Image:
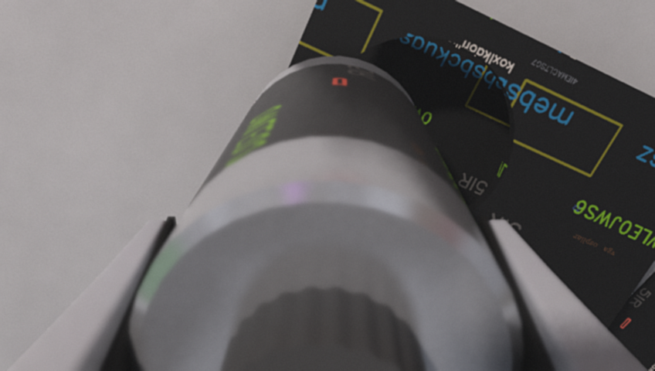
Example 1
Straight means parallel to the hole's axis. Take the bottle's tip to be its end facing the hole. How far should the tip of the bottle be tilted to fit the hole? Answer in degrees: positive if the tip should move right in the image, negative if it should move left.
-2°
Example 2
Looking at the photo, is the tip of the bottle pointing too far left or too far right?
It's pointing too far right.
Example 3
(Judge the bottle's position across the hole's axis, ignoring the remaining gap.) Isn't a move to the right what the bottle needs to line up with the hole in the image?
Yes
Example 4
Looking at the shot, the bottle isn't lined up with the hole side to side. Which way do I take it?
Right
